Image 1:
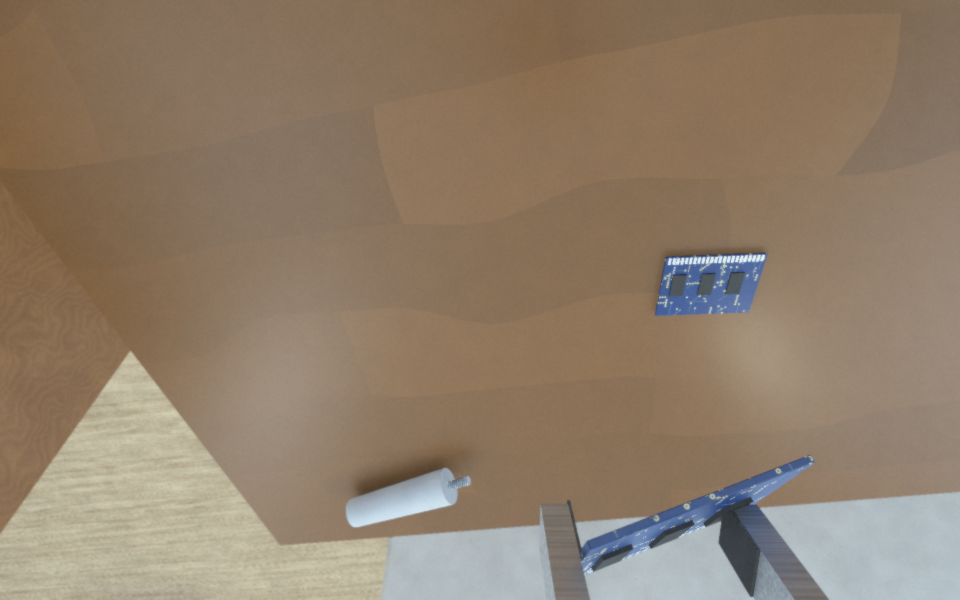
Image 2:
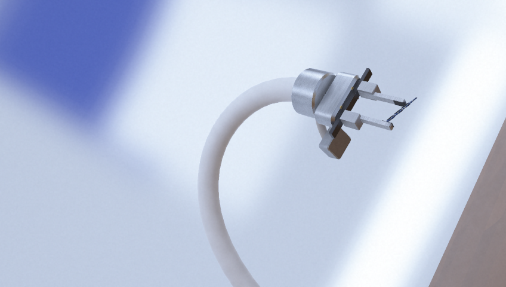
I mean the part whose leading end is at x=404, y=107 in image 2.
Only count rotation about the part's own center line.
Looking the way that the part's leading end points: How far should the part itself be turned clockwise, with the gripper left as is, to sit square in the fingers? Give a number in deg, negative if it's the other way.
+19.5

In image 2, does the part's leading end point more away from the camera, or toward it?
Toward
